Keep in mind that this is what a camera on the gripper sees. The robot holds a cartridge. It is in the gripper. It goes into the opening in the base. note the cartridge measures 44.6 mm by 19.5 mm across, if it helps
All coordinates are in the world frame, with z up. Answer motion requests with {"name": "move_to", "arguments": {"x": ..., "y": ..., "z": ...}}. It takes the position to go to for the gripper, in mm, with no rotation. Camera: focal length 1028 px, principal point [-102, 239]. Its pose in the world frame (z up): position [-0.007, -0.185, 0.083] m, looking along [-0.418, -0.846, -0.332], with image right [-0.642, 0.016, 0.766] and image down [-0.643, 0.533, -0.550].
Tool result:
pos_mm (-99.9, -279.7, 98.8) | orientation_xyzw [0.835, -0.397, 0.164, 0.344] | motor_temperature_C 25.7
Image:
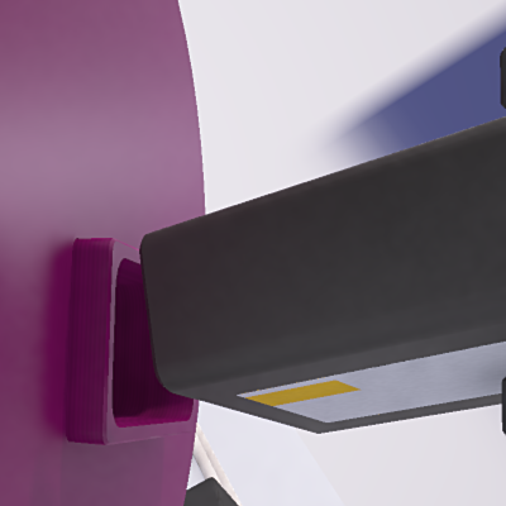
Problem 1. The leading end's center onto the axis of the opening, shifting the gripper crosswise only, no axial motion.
{"name": "move_to", "arguments": {"x": -110.9, "y": -288.5, "z": 98.4}}
